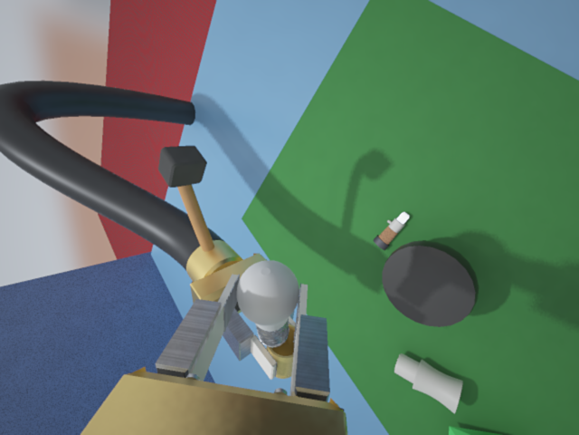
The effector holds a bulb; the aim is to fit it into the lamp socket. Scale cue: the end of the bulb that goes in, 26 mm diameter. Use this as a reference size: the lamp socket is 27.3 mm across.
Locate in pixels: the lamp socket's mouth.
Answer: (285,339)
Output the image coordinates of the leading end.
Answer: (273,332)
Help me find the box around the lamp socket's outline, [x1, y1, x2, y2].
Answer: [268, 325, 301, 356]
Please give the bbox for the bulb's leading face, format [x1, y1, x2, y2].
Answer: [259, 318, 287, 346]
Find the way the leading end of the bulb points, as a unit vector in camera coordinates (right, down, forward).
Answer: [0.03, 0.80, 0.60]
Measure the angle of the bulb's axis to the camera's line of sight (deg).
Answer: 28°
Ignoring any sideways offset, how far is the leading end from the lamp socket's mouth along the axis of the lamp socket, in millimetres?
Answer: 7.7 mm
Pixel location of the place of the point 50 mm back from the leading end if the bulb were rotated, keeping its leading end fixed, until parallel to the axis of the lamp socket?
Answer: (276,288)
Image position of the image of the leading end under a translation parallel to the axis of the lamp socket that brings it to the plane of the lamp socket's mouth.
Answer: (273,337)
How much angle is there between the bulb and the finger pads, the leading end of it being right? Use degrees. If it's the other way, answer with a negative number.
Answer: 5
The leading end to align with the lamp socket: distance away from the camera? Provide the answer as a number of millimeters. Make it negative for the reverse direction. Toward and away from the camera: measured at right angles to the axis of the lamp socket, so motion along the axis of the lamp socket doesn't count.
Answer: -0.7
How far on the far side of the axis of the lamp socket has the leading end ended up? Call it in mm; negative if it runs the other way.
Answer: 0.7
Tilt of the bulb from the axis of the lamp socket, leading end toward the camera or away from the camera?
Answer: away
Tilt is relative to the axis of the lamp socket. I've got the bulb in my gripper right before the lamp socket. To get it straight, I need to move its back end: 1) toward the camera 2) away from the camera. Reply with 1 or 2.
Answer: 2
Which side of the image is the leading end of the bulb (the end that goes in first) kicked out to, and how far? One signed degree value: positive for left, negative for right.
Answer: -6°
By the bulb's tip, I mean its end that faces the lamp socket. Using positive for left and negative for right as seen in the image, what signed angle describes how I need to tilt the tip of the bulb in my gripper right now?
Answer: 6°
